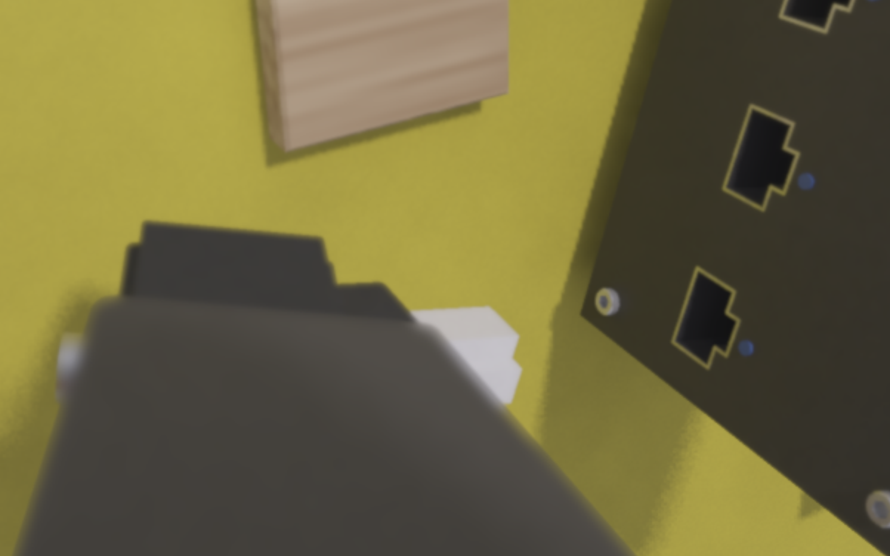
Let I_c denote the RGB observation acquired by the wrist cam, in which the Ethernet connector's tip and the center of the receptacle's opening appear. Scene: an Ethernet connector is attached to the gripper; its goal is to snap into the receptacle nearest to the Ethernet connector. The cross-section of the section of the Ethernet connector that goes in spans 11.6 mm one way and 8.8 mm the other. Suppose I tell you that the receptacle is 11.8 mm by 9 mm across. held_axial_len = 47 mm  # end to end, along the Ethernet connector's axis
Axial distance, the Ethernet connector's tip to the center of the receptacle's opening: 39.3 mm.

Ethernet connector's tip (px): [493, 359]
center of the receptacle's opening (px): [702, 317]
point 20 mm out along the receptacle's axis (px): [590, 325]
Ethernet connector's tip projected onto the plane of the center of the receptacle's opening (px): [730, 341]
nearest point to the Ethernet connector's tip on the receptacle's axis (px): [470, 333]
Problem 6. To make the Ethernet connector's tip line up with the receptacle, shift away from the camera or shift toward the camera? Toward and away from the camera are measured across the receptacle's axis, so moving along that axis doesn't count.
away
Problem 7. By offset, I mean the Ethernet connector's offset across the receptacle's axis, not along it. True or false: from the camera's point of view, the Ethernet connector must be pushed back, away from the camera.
True
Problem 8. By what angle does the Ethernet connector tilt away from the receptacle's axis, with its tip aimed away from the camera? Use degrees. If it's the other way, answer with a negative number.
0
